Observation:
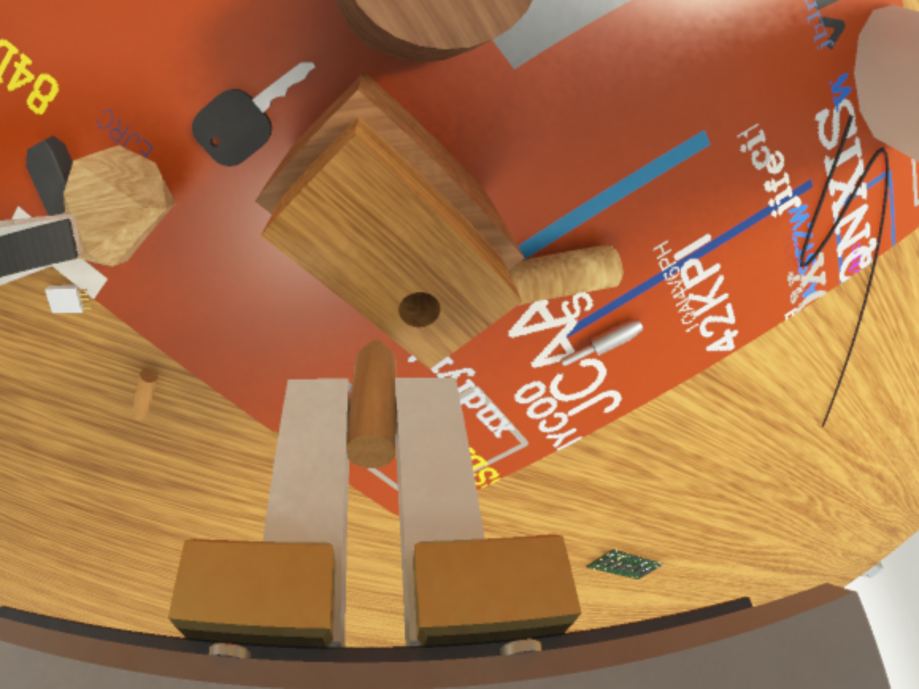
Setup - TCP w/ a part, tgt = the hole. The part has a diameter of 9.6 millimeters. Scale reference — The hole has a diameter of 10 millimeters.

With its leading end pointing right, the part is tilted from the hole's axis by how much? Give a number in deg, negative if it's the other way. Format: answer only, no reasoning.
1
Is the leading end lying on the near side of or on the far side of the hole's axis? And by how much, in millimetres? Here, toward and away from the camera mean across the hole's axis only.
far side, 8 mm
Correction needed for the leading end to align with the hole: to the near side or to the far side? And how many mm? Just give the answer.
near side, 8 mm
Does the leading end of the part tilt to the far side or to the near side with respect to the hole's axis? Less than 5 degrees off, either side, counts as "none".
none
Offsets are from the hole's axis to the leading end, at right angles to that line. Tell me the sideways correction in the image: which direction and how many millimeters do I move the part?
Right, 11 mm
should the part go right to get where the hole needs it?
yes
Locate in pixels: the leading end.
[376, 347]
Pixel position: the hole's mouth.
[419, 310]
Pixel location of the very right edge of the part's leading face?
[385, 347]
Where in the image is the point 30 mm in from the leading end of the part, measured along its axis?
[371, 436]
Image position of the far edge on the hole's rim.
[419, 327]
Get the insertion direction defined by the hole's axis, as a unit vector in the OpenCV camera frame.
[0.01, -0.70, 0.72]
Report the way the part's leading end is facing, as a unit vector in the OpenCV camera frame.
[0.03, -0.68, 0.73]
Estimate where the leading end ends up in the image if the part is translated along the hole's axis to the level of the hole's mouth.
[376, 340]
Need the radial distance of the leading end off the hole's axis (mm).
14 mm
